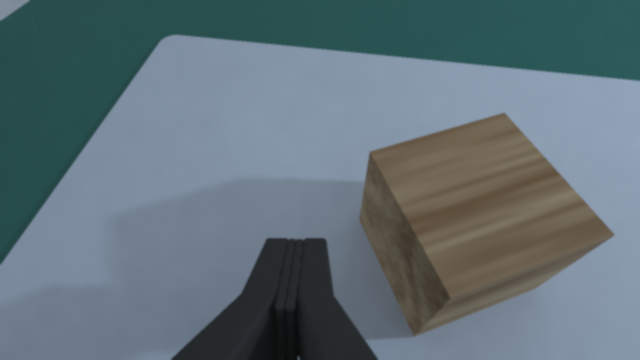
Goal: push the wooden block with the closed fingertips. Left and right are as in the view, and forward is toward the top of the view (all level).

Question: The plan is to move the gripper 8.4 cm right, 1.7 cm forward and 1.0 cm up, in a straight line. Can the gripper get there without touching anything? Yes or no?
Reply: No

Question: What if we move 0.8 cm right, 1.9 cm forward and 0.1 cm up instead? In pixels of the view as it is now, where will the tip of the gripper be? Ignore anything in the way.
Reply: [321, 215]

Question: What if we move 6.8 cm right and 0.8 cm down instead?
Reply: [496, 274]

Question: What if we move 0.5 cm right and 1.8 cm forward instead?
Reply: [312, 216]

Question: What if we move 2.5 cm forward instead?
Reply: [299, 201]

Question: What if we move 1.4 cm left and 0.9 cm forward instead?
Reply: [256, 241]
